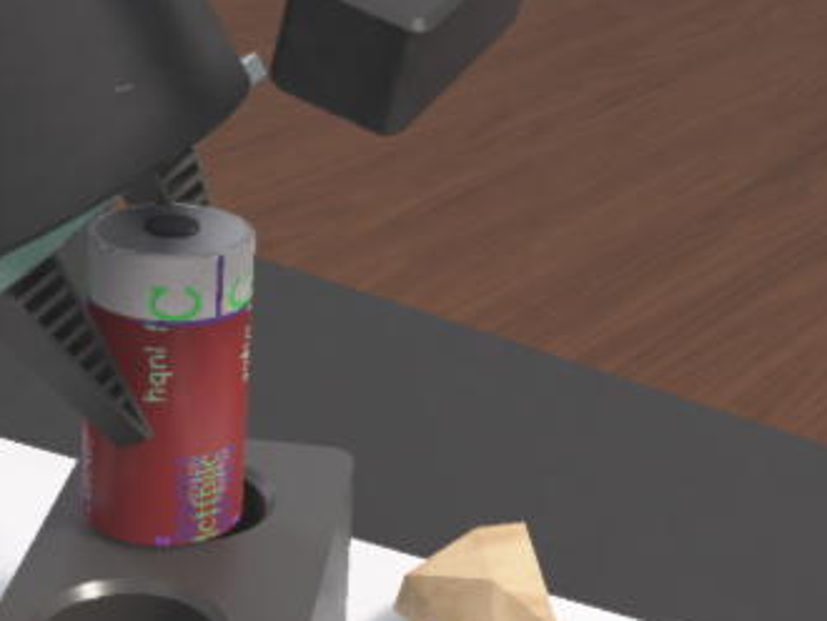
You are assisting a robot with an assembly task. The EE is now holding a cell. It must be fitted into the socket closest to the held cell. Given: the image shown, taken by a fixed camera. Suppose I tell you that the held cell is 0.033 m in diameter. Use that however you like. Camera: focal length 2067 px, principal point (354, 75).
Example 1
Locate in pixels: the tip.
(161, 508)
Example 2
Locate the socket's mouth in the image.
(185, 496)
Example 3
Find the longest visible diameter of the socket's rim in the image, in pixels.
162 px
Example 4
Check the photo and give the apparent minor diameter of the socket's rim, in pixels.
78 px
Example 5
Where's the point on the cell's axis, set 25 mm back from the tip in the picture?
(165, 396)
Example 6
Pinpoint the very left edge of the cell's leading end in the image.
(81, 507)
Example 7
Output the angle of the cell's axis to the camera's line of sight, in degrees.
63°
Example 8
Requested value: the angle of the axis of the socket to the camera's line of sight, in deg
62°
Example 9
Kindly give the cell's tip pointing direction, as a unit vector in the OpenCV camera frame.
[-0.06, 0.96, 0.26]
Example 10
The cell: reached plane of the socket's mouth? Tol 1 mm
yes
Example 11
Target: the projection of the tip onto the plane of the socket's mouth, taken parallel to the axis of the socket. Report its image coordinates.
(161, 511)
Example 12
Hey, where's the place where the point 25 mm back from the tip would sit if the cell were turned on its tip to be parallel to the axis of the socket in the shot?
(163, 398)
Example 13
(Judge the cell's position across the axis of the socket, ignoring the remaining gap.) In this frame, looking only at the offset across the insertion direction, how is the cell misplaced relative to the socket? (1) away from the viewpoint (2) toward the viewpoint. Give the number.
2
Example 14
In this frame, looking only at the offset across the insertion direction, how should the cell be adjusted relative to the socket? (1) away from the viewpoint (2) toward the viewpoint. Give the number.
1
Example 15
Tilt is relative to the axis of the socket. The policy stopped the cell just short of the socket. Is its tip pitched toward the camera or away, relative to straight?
Its tip is pitched toward the camera.
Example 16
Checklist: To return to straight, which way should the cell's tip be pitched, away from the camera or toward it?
The tip should be pitched 2° away from the camera.
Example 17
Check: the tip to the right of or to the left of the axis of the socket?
left
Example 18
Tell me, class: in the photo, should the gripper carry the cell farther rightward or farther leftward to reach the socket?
It should carry it farther rightward.
